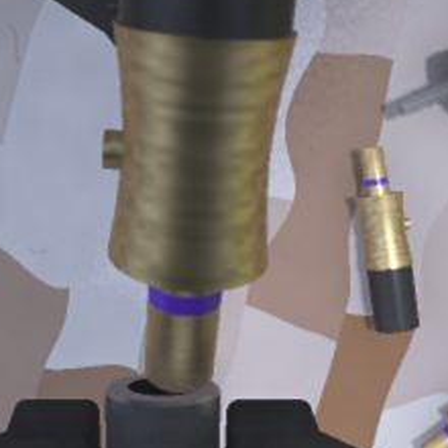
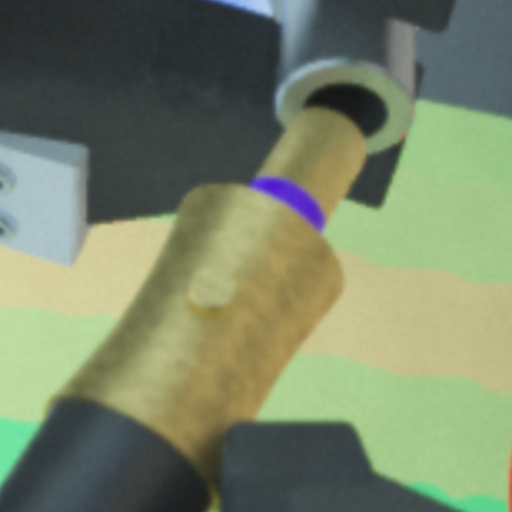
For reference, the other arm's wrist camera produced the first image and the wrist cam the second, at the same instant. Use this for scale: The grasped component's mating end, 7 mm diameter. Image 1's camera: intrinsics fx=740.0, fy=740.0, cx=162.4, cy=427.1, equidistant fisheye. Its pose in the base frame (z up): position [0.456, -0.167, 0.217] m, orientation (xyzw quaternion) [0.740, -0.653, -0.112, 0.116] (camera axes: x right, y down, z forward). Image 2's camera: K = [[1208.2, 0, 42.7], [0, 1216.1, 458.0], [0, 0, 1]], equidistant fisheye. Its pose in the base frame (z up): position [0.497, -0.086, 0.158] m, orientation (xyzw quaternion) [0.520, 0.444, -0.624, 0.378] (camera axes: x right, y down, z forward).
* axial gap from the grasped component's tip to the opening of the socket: 1.6 mm
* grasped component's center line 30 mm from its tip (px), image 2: [159, 412]
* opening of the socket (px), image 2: [345, 112]
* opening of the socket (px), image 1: [162, 386]
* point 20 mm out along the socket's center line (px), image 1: [162, 188]
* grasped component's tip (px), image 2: [330, 137]
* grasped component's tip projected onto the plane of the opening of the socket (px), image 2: [330, 123]
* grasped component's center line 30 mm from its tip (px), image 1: [201, 75]
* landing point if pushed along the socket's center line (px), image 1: [178, 388]
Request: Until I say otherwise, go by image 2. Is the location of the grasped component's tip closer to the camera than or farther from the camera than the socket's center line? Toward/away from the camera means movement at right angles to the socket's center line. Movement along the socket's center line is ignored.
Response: farther
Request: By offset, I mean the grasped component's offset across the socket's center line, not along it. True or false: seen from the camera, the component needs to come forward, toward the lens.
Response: True
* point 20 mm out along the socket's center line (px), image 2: [337, 307]
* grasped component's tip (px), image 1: [178, 372]
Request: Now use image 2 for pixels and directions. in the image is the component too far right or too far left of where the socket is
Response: too far left
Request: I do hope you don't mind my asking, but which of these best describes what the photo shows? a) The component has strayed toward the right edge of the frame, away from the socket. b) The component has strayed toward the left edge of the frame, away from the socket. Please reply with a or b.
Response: b
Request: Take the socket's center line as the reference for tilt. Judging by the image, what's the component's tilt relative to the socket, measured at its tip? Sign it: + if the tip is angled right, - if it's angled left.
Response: 22°
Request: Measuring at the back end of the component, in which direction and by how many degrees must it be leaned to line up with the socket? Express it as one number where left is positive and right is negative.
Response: -22°
